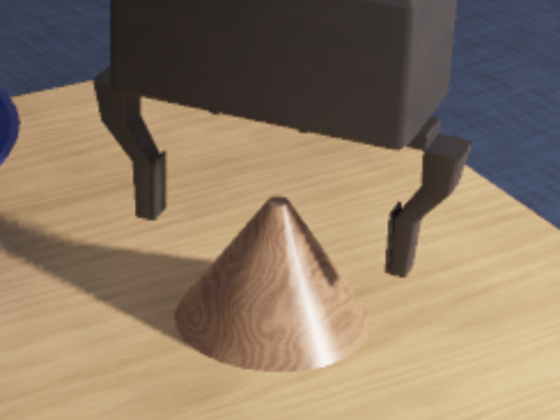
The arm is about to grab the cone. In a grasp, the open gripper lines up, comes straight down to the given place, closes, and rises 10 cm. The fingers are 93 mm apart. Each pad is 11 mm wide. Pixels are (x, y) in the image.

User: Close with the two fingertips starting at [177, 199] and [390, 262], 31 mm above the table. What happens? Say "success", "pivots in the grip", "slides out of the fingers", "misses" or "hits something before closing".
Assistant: slides out of the fingers
